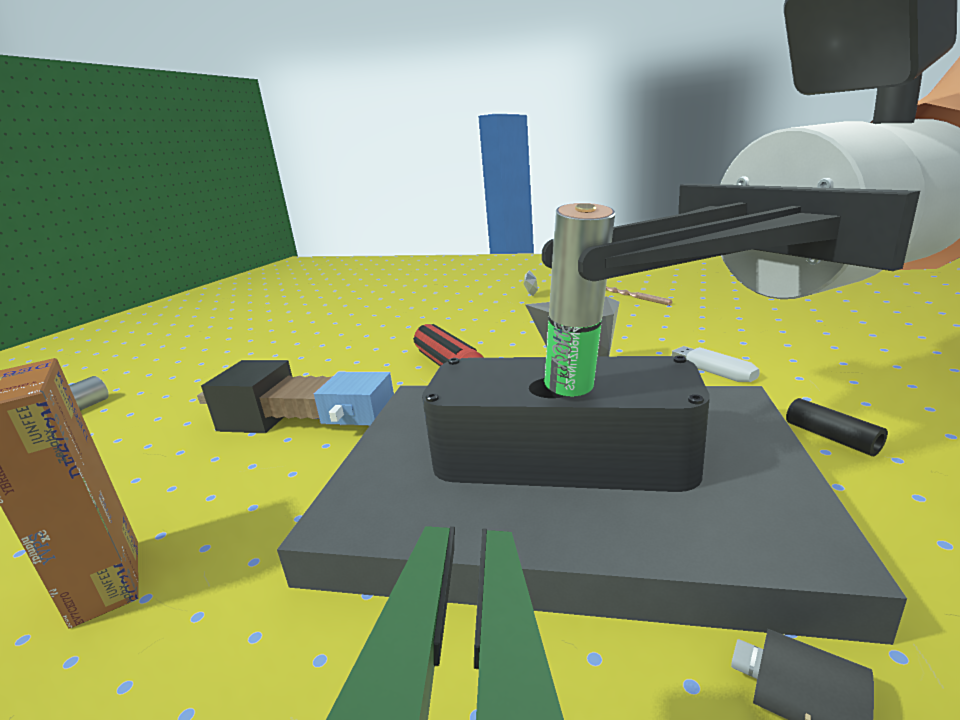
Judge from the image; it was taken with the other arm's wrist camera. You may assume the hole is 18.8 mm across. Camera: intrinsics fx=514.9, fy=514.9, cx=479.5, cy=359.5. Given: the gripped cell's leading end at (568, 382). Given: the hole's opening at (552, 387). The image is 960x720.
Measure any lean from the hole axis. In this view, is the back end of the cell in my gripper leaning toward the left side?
No
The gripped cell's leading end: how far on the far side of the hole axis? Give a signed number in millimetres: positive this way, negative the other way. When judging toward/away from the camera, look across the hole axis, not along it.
-4.1
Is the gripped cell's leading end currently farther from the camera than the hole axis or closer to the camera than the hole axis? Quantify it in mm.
closer, 4.1 mm
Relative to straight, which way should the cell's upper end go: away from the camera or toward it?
Its upper end should go away from the camera.
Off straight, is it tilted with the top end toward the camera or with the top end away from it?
Top toward
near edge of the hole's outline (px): (552, 398)
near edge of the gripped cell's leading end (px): (569, 396)
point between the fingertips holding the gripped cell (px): (560, 261)
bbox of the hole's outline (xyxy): [528, 377, 577, 398]
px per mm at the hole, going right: 2.6
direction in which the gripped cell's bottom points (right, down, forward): [0.01, 0.85, 0.53]
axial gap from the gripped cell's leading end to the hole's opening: 3.7 mm
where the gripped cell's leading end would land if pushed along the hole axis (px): (569, 391)
